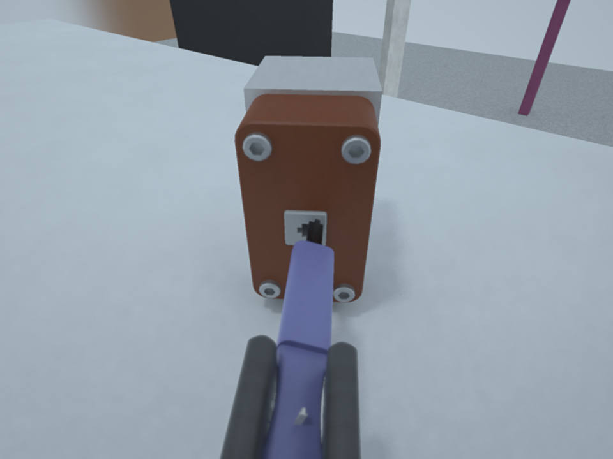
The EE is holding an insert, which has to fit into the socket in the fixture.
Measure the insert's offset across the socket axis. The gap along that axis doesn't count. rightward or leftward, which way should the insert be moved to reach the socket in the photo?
leftward
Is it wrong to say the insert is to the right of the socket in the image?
No
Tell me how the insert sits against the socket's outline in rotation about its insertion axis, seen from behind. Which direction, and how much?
Clockwise, 16.7 degrees
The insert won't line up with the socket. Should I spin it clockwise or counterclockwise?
Spin it 16.7° counterclockwise.
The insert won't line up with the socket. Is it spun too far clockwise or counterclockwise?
It's spun 16.7° too far clockwise.
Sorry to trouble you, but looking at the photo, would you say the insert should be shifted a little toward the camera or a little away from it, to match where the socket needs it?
away
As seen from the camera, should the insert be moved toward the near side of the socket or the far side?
far
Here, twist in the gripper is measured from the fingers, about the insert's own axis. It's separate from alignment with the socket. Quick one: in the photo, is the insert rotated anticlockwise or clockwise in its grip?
It's rotated clockwise in its grip.
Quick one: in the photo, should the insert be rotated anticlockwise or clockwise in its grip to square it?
It should be rotated anticlockwise in its grip.
